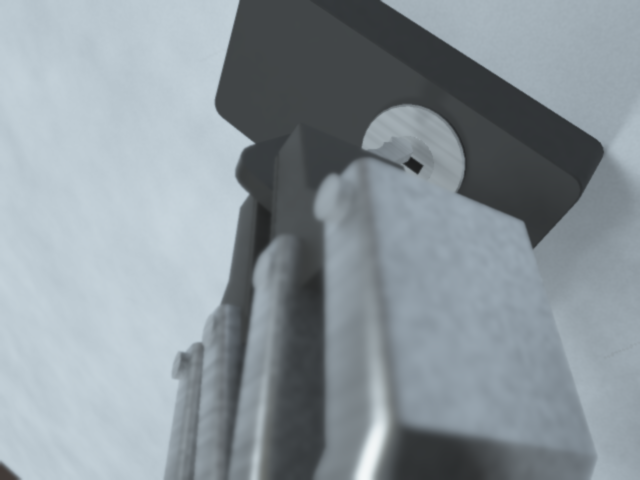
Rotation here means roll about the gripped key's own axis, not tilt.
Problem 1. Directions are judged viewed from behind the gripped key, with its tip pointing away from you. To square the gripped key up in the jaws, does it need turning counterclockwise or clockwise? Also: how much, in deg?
14° clockwise

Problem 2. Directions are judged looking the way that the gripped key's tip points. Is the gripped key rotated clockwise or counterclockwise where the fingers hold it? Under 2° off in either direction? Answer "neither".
counterclockwise
